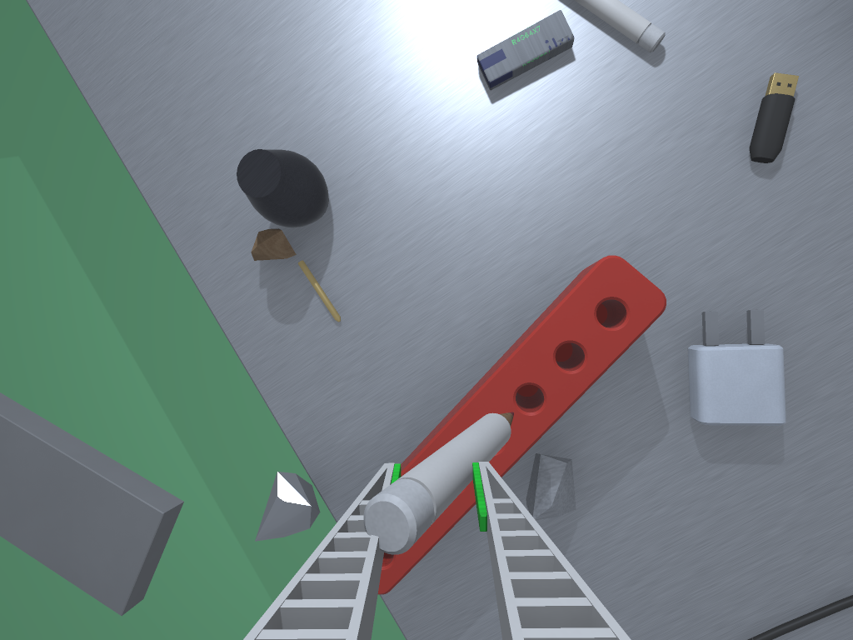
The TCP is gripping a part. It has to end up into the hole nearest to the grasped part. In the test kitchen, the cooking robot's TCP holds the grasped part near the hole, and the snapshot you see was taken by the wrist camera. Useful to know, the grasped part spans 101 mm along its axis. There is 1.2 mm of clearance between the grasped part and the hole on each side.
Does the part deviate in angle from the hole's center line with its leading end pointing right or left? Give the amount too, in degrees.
13° right
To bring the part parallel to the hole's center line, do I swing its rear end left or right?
right
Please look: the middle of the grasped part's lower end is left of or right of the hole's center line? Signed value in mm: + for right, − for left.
-8
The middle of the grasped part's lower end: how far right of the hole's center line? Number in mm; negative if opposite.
-8
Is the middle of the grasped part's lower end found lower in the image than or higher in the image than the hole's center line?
higher
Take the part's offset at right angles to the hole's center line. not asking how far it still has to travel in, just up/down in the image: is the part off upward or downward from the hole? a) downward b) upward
b
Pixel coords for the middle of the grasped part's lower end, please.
(512, 413)
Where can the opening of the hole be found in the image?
(529, 399)
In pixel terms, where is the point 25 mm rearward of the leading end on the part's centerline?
(495, 428)
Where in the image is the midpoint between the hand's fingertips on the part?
(436, 469)
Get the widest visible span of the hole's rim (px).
29
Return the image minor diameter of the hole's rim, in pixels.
28
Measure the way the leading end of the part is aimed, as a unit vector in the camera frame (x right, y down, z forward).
[0.40, -0.01, 0.92]
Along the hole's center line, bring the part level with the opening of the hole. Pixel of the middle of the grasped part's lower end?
(512, 393)
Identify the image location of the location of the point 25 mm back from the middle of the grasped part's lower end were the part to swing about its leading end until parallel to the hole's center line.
(513, 429)
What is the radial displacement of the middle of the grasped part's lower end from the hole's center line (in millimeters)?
9
